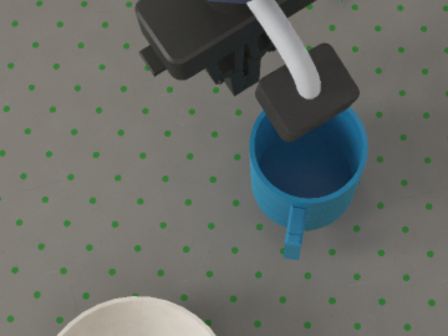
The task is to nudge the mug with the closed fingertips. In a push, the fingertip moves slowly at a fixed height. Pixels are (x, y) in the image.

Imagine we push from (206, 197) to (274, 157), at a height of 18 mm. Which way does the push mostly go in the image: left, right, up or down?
right

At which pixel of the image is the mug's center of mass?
(304, 173)

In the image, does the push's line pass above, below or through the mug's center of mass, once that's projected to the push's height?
Above it

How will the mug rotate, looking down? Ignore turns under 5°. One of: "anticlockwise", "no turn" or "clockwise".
clockwise
